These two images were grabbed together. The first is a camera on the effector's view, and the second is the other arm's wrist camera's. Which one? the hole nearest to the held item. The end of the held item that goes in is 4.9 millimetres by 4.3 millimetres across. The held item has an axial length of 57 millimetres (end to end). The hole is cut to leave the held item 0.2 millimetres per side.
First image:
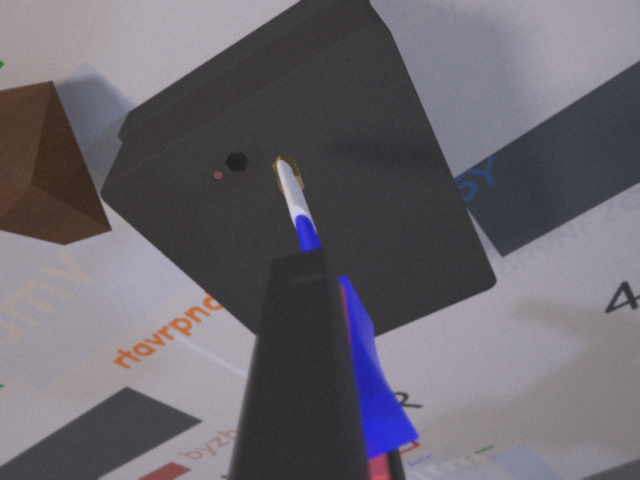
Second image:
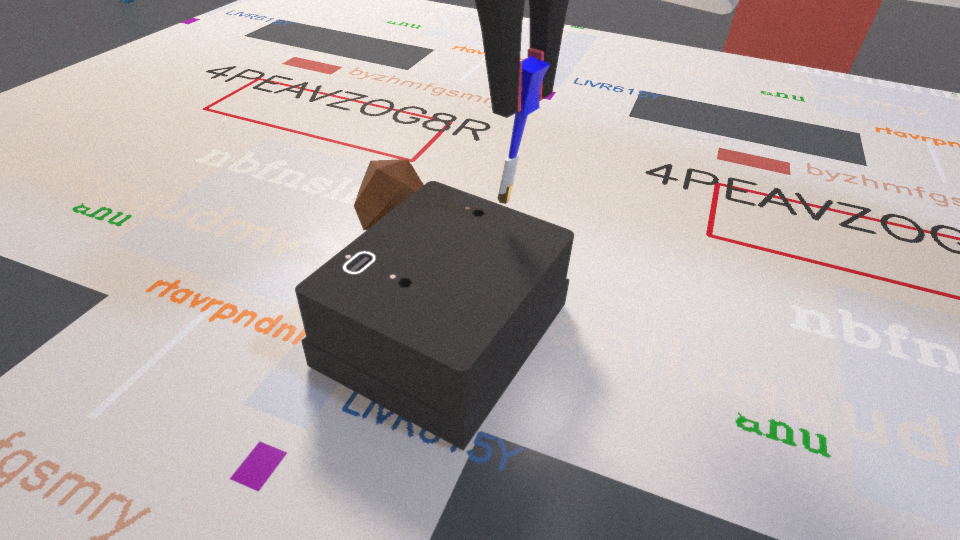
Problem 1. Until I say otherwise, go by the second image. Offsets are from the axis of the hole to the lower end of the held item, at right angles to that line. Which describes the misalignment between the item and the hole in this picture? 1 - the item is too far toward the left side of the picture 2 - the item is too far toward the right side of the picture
2
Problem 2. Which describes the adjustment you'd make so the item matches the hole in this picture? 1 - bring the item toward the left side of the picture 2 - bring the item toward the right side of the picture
1
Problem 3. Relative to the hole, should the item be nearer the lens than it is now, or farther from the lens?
Farther
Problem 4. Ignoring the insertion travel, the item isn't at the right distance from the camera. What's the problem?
It's too close to the camera.
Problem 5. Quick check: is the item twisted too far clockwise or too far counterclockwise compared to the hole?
clockwise
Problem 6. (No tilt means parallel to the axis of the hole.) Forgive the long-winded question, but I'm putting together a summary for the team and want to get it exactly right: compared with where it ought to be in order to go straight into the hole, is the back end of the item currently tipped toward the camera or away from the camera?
Toward
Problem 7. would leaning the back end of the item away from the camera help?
yes
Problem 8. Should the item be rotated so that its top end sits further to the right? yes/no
no
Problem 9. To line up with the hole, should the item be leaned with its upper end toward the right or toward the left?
Its upper end should be leaned toward the left.
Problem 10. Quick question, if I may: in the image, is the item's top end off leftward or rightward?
It is off 6° rightward.
